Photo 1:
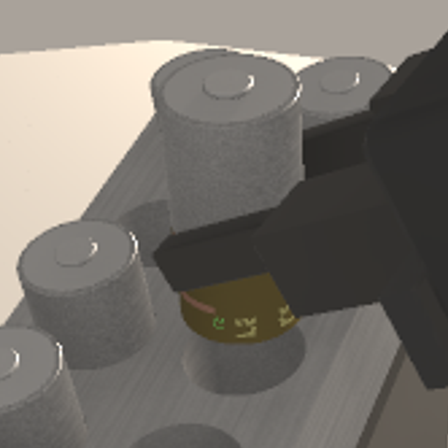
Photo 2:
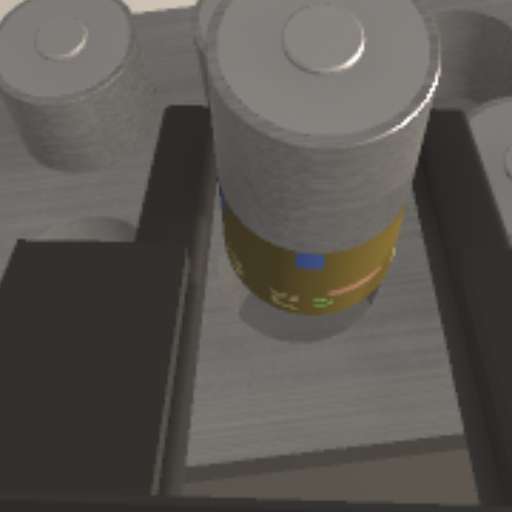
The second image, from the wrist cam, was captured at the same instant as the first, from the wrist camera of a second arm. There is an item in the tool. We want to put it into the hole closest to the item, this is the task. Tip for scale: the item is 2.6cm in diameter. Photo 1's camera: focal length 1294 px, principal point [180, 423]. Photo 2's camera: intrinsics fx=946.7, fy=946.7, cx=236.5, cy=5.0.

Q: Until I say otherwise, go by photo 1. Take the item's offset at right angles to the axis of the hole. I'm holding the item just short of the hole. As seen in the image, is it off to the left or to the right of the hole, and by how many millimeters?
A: To the right, 2 mm
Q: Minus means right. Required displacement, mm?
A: 2 mm
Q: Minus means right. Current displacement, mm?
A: -2 mm
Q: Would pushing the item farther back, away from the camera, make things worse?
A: Yes
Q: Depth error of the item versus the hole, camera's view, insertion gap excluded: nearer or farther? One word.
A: farther
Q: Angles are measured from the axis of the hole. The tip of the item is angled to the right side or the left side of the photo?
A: It is angled to the left side.
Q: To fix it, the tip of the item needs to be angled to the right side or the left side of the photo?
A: It needs to be angled to the right side.
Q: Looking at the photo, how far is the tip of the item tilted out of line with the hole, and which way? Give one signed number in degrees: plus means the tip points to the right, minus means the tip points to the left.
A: -5°
